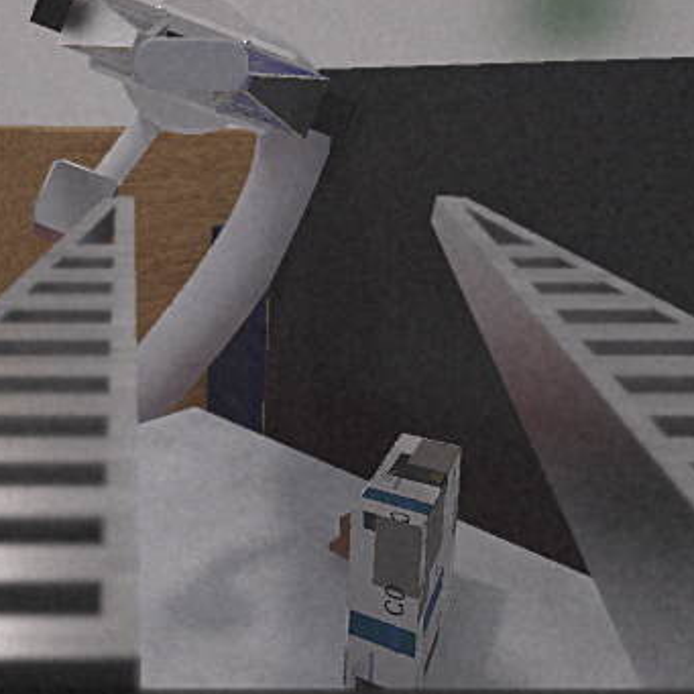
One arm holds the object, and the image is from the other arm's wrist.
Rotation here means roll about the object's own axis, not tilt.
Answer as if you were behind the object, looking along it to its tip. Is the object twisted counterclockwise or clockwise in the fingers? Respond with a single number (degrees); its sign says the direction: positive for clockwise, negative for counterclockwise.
20
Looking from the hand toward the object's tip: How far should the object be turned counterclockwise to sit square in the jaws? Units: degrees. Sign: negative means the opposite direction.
20
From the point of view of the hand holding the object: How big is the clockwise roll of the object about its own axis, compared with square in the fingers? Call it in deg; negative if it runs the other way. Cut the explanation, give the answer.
20
